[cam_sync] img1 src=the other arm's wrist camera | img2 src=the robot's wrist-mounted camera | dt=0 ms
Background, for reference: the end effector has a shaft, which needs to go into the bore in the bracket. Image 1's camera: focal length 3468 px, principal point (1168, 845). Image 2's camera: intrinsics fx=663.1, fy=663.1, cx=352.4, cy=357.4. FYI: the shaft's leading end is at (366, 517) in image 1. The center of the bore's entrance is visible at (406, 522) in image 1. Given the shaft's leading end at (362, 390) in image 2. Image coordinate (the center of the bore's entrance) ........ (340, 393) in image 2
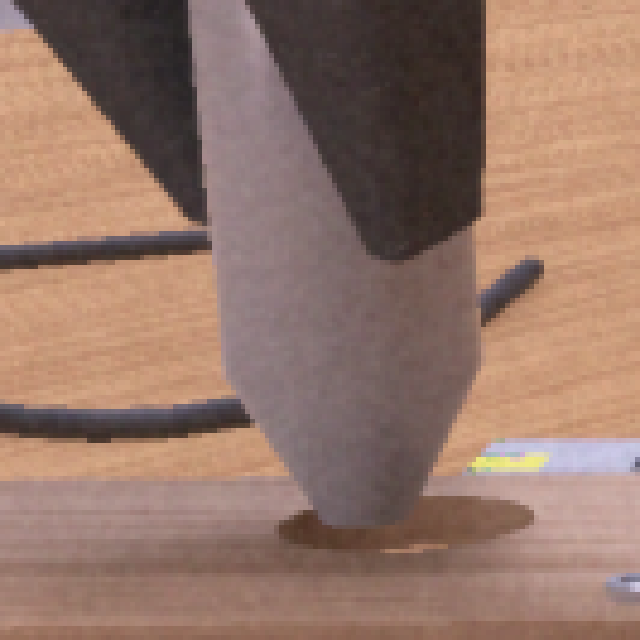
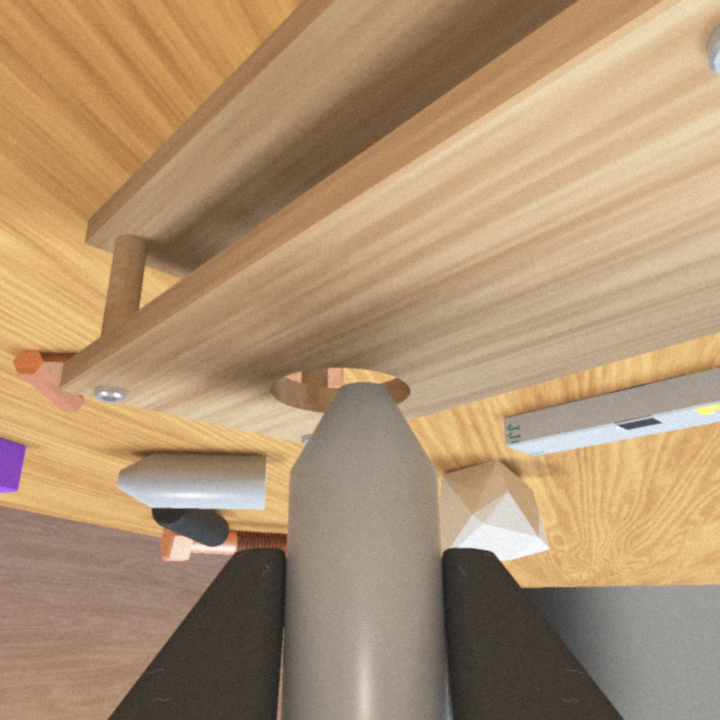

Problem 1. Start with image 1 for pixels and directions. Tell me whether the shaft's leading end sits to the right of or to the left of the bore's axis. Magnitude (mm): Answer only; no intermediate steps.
Left, 3.1 mm
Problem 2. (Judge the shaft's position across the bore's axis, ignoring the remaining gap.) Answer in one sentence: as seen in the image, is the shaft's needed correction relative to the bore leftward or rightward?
Its needed correction is rightward.
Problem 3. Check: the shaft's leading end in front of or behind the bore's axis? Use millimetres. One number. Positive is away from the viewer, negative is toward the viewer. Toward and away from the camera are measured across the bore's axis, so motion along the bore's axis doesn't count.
2.0
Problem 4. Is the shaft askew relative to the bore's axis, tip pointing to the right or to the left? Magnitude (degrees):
0.0°
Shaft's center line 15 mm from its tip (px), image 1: (351, 335)
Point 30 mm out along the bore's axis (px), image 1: (377, 150)
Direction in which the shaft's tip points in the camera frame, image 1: [0.01, 0.95, 0.31]
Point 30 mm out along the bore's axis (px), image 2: (339, 607)
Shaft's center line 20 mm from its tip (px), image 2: (363, 529)
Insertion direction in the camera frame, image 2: [0.00, -0.93, 0.37]
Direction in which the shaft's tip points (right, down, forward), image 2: [0.00, -0.93, 0.37]
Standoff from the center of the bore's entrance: 0.1 mm
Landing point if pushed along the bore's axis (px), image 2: (362, 389)
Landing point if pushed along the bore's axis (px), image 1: (366, 519)
